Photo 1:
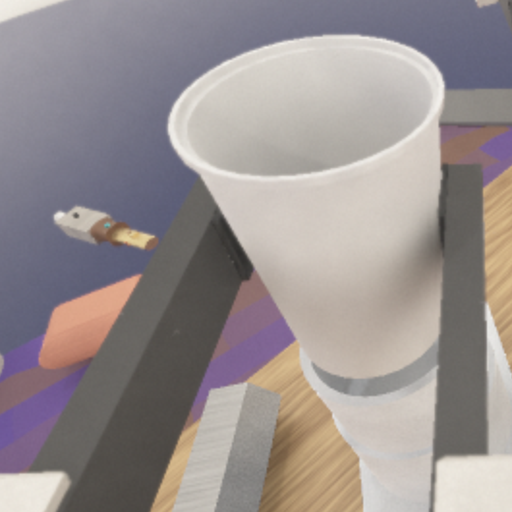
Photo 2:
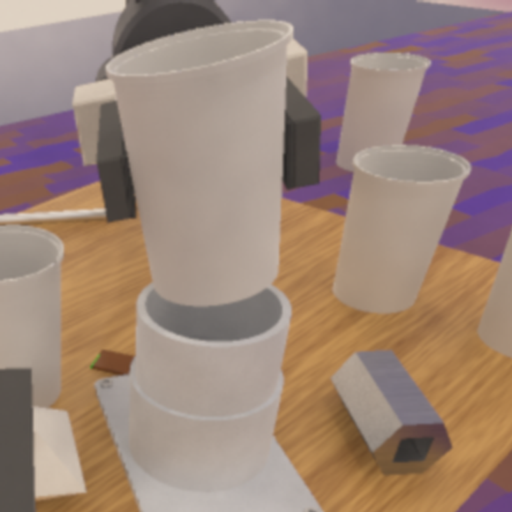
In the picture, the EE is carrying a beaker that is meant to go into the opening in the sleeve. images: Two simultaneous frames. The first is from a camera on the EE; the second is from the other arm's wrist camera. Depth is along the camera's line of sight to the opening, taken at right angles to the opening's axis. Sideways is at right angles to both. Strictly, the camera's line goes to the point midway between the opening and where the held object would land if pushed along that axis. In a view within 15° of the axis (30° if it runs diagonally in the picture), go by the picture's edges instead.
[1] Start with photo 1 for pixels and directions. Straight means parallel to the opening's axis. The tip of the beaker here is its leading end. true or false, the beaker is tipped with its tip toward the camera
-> false
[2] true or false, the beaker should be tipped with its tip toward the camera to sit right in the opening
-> true
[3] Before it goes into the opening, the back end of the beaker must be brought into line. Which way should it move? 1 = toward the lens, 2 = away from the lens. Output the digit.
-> 2
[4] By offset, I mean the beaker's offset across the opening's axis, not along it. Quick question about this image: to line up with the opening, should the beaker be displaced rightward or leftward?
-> It should be displaced rightward.
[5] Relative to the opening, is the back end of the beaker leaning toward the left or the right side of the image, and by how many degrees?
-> Toward the right side, 7.6 degrees
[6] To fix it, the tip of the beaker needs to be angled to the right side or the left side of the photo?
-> It needs to be angled to the right side.
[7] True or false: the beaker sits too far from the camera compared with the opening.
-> False
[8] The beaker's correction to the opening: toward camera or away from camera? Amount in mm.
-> Away from camera, 2.7 mm.
